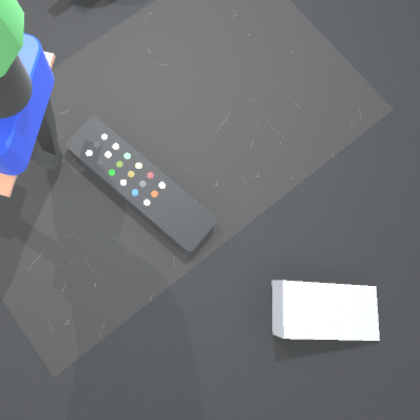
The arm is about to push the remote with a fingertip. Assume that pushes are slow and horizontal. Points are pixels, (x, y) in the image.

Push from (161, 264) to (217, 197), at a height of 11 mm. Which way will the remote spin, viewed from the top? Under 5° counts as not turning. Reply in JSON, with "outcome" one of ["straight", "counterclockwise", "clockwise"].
{"outcome": "counterclockwise"}
